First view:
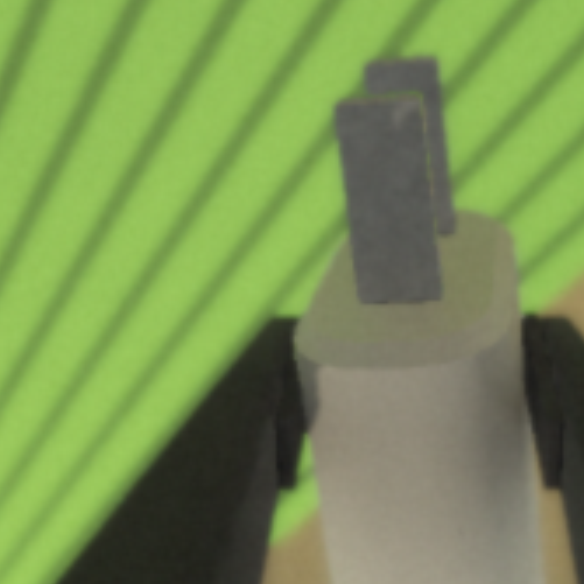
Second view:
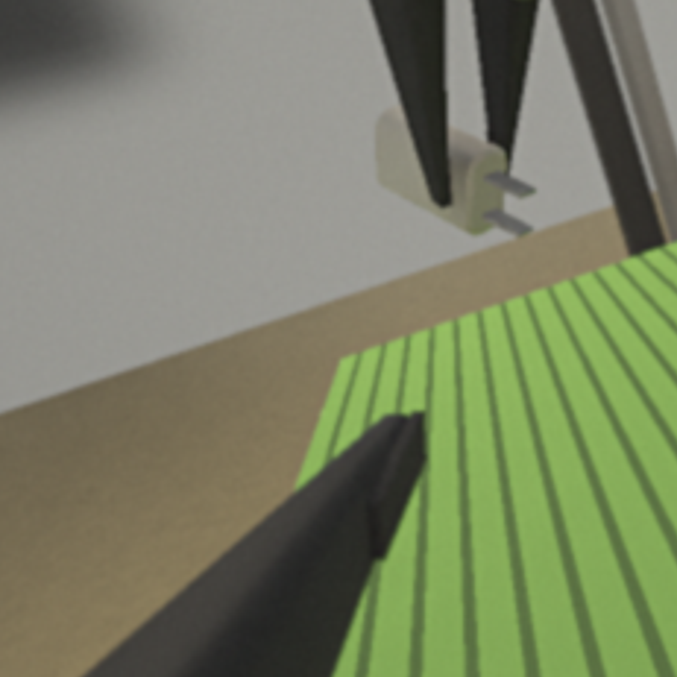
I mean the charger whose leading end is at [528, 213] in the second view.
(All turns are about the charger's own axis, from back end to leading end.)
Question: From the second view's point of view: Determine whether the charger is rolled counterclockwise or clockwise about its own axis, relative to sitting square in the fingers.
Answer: clockwise
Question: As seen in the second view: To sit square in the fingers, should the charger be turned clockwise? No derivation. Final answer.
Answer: no
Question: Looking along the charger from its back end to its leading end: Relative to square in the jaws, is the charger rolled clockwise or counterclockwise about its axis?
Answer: counterclockwise
